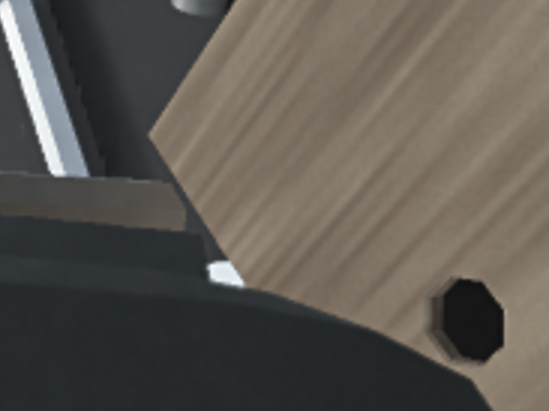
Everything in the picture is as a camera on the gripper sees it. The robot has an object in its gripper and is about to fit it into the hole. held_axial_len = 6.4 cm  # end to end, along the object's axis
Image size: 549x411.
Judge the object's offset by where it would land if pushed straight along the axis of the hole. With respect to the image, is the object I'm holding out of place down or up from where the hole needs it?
up
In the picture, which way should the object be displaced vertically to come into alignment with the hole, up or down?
Down
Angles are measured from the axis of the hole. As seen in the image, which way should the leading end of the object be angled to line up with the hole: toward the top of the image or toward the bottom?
top
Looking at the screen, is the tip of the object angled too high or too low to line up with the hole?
Too low
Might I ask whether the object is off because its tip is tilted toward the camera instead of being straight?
No
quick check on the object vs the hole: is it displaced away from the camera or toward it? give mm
away from the camera, 8.2 mm
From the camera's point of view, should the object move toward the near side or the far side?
Toward the near side.
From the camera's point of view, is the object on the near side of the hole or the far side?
The far side.
